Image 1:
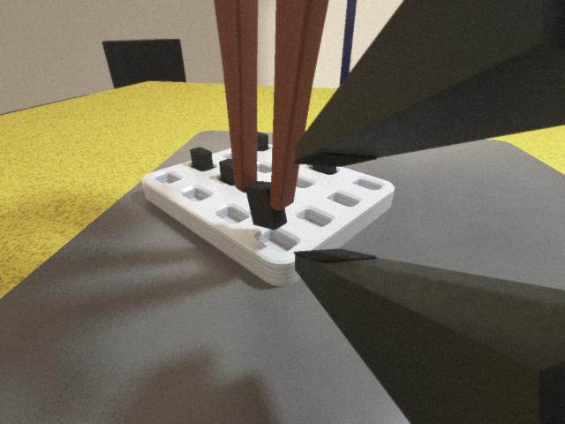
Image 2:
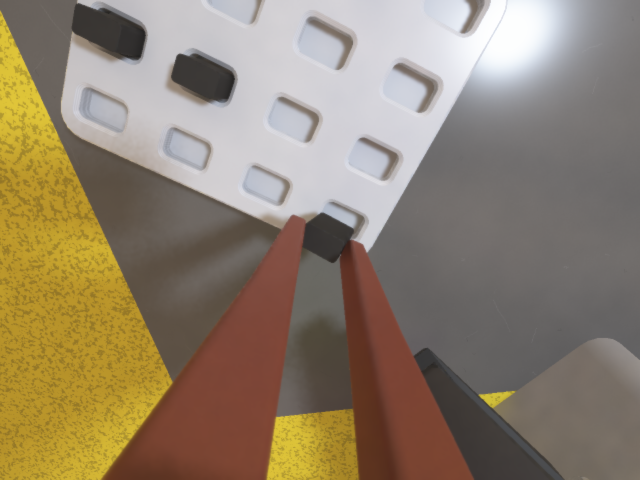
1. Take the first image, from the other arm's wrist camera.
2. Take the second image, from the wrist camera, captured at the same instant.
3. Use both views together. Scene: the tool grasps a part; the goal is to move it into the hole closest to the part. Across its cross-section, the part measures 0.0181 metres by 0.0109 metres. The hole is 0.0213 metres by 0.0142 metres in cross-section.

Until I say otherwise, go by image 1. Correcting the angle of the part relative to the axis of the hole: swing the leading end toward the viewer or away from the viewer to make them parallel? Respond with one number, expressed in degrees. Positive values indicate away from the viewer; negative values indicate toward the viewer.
+10
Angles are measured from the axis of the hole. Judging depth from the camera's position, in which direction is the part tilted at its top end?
Away from the camera's position
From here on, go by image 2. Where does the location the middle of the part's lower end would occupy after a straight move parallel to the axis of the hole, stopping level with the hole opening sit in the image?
[333, 223]
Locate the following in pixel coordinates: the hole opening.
[341, 222]
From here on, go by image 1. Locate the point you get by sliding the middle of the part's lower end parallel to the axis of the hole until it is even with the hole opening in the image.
[270, 237]
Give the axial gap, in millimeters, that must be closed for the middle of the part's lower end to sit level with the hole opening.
9.2 mm
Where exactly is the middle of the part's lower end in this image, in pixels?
[270, 223]
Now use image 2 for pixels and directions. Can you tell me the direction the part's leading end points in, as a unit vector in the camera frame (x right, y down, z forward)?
[0.27, -0.26, 0.93]
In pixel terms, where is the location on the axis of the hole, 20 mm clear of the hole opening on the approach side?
[341, 237]
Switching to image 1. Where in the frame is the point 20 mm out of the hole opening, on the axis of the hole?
[276, 206]
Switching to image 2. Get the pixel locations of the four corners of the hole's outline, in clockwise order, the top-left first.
[327, 200], [367, 219], [354, 243], [315, 225]
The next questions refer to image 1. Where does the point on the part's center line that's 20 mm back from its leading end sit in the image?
[263, 188]
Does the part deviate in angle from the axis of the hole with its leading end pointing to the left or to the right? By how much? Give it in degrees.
Right, 9°
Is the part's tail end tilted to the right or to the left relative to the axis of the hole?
Left
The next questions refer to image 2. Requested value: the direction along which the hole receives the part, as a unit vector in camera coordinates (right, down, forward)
[0.06, -0.37, 0.93]
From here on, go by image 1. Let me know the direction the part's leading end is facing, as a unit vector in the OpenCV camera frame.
[0.17, 0.92, 0.36]
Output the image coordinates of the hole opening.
[277, 238]
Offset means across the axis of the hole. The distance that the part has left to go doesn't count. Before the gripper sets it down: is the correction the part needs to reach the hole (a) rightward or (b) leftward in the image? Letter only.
a
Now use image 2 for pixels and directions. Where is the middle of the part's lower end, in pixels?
[333, 230]
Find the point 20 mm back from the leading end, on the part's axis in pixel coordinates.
[321, 241]
